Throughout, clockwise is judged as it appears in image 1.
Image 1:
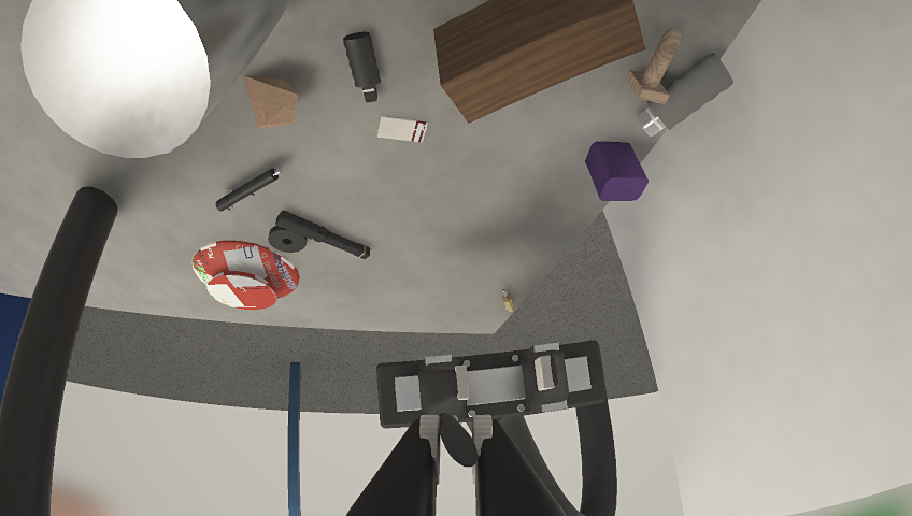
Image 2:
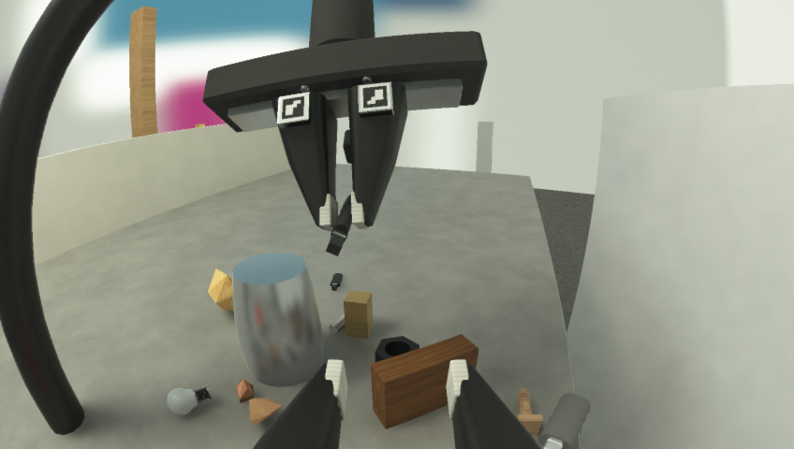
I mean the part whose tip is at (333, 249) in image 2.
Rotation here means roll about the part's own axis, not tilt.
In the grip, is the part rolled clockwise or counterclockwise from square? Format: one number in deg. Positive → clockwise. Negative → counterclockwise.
-30
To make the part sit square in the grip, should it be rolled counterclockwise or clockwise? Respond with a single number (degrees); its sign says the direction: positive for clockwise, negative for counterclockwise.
30
